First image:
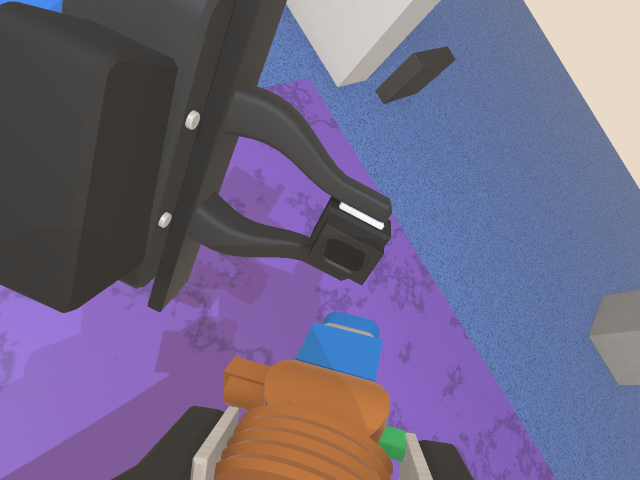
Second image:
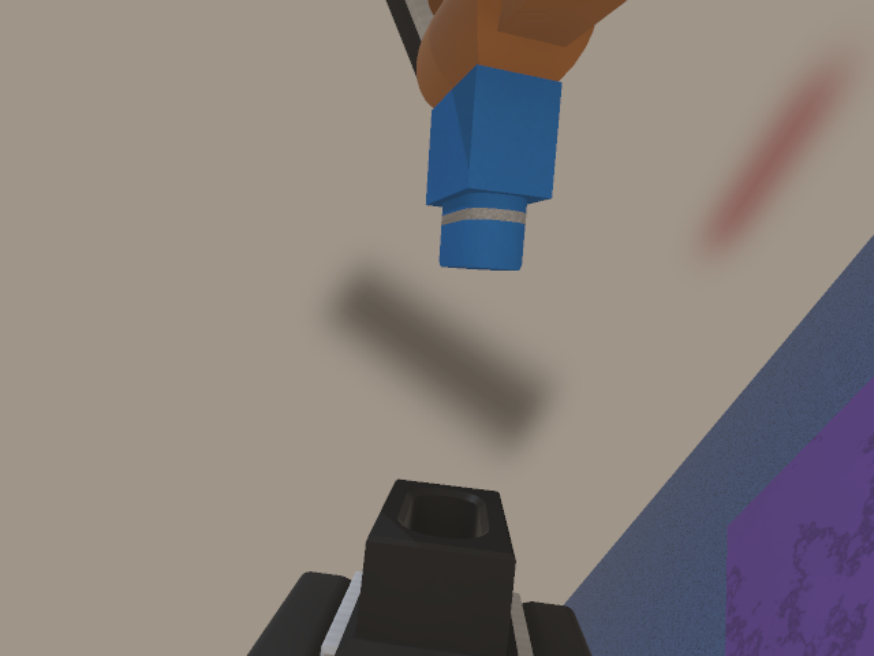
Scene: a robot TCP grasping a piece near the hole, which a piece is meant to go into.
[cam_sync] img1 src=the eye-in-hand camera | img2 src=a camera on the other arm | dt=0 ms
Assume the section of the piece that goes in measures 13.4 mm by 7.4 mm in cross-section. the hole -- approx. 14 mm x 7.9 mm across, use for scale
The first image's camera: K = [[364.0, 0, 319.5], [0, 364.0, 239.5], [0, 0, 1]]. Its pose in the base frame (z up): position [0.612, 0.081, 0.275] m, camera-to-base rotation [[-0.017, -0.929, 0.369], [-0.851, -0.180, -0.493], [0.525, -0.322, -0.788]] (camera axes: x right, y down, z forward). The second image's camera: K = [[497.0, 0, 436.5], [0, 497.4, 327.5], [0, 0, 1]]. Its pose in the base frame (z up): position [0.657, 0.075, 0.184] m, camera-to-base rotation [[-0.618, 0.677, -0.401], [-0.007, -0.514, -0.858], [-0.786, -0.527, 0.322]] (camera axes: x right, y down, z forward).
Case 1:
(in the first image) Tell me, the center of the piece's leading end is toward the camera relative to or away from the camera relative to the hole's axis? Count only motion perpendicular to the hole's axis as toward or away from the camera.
away
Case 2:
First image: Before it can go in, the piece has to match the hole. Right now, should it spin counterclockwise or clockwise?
clockwise
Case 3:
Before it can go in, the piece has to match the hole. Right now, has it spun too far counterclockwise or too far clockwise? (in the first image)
counterclockwise
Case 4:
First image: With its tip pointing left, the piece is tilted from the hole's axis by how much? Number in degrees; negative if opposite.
-6
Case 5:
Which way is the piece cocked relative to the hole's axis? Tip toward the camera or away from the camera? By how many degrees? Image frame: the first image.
away, 4°
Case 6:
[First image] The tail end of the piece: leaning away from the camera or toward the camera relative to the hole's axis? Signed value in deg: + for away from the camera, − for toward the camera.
-4
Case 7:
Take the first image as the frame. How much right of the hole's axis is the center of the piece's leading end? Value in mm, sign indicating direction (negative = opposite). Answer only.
5.2
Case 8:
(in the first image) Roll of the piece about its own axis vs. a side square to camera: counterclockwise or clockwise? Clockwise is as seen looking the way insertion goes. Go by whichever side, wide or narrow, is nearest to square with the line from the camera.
counterclockwise
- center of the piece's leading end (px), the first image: (351, 327)
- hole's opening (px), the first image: (344, 256)
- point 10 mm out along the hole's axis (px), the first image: (340, 274)
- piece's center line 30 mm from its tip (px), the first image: (317, 432)
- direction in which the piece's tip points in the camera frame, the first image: [0.27, -0.37, 0.89]
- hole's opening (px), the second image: (444, 509)
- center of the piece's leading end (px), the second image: (477, 268)
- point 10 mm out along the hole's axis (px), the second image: (454, 418)
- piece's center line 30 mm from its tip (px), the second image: (497, 8)
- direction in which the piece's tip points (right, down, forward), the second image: [-0.07, 0.99, 0.10]
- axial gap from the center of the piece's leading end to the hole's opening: 27.5 mm
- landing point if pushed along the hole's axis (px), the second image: (453, 494)
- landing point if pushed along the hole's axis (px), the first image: (360, 267)
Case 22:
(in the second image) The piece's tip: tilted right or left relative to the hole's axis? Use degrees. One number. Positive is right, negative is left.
2
